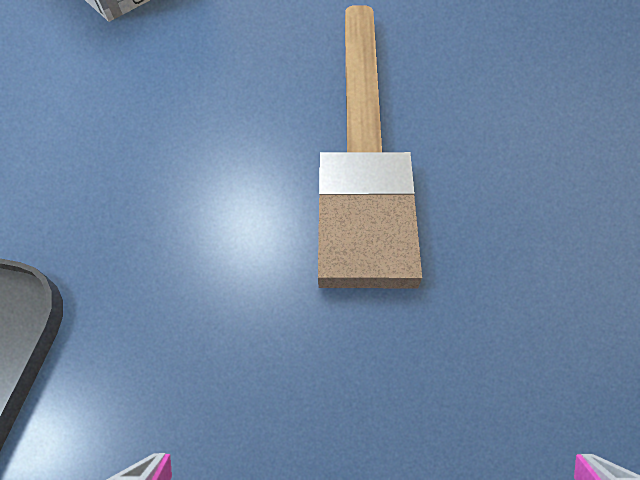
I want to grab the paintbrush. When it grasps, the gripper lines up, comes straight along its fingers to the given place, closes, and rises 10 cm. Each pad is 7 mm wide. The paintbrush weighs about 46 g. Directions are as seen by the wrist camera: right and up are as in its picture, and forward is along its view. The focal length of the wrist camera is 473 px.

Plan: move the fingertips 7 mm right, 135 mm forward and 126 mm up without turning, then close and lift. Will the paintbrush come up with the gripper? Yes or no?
Yes
